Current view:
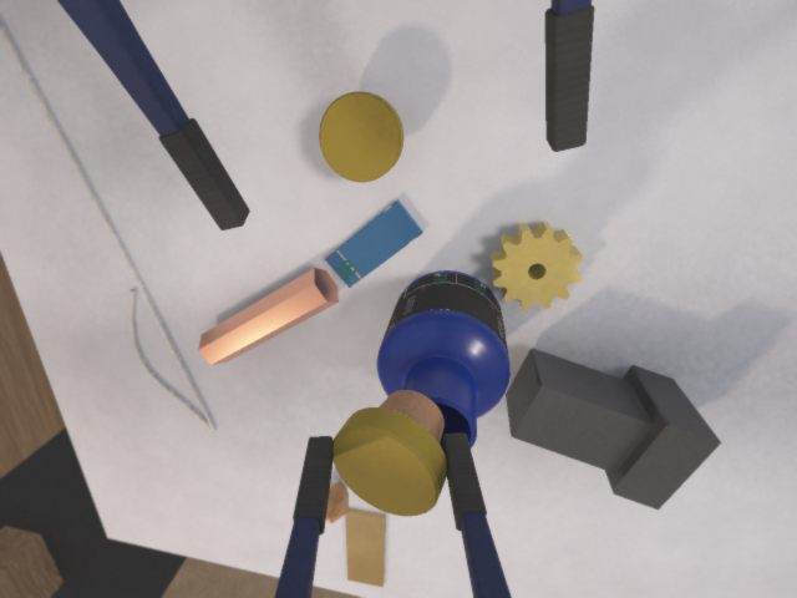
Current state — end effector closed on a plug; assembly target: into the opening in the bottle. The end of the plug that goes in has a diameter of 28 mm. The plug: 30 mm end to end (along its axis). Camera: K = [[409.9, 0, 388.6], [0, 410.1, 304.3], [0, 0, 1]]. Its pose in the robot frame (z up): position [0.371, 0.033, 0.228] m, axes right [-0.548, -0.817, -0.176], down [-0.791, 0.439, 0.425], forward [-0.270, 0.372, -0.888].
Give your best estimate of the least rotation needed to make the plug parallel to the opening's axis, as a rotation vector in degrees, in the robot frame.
[13, -5, 0]
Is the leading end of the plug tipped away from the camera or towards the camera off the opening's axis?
Towards
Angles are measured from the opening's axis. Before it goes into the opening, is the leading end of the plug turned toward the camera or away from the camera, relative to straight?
toward
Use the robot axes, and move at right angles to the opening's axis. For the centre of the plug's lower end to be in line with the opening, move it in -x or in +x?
-x
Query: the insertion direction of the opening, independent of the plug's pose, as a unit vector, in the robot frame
[0.00, 0.00, -1.00]
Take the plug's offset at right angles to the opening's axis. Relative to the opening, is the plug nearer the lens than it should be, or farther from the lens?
Nearer
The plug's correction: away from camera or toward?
Away from the camera.
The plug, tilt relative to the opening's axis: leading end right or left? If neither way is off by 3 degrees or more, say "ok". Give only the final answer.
Right
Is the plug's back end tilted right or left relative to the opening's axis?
Left
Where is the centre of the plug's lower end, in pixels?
(413, 415)
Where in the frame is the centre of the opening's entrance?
(435, 431)
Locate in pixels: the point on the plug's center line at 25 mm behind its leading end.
(387, 464)
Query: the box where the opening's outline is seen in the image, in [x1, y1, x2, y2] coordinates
[400, 402, 470, 457]
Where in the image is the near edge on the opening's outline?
(439, 403)
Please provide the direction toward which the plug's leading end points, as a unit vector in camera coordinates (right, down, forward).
[0.41, -0.44, 0.80]
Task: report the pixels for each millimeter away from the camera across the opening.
1.9
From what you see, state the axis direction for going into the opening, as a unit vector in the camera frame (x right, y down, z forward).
[0.18, -0.42, 0.89]
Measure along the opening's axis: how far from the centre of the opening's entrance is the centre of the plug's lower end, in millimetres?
6 mm
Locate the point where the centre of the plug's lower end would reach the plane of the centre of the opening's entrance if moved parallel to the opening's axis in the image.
(415, 406)
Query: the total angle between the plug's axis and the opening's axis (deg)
14 degrees
